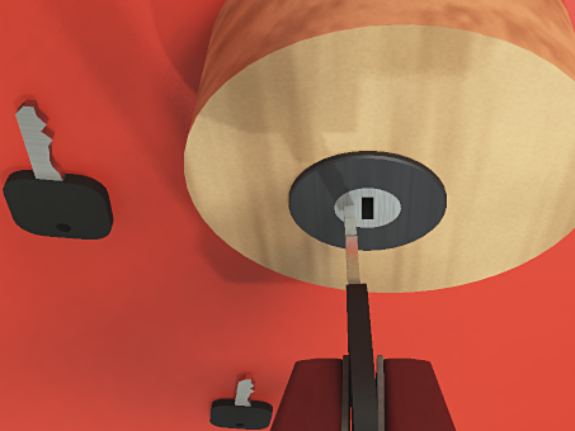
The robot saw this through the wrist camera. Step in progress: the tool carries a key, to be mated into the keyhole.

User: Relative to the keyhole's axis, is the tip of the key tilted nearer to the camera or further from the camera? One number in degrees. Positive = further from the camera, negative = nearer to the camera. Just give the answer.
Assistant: 12

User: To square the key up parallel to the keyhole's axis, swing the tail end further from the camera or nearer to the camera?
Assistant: further

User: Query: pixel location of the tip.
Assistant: (349, 209)

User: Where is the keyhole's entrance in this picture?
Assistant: (367, 208)

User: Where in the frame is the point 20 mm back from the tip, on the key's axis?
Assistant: (354, 287)

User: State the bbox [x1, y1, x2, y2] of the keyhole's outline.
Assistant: [361, 197, 373, 219]

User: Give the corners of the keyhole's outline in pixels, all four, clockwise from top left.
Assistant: (361, 197), (373, 197), (373, 219), (361, 219)

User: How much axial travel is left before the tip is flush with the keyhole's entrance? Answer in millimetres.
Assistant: 0.4 mm

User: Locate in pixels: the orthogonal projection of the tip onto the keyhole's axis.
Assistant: (367, 210)

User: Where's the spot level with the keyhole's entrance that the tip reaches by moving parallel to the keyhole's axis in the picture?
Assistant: (349, 208)
